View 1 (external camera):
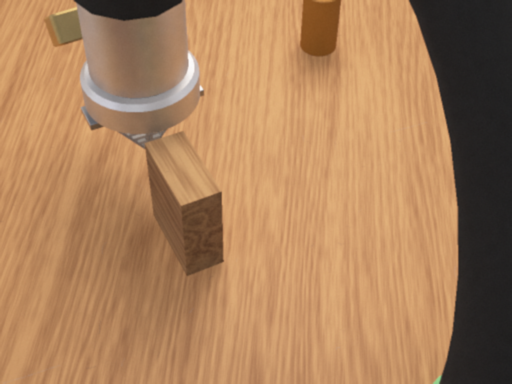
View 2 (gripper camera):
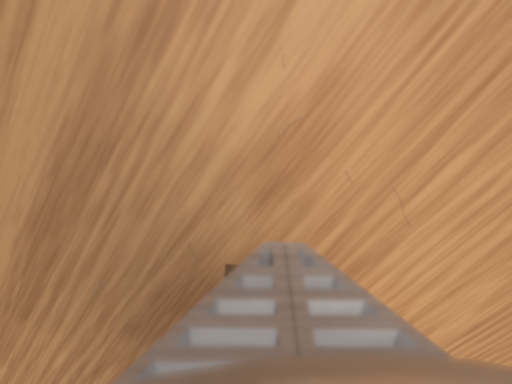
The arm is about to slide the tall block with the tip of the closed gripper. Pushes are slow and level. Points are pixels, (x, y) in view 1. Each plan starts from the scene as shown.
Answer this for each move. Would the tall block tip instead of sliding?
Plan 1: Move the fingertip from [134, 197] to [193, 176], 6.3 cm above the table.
Yes.
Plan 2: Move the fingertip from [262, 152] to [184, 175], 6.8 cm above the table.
Yes.
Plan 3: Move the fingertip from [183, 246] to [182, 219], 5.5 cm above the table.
No.
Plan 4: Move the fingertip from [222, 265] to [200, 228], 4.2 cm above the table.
No.
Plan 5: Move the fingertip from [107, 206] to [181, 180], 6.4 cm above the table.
Yes.
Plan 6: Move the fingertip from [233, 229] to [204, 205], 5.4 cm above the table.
No.
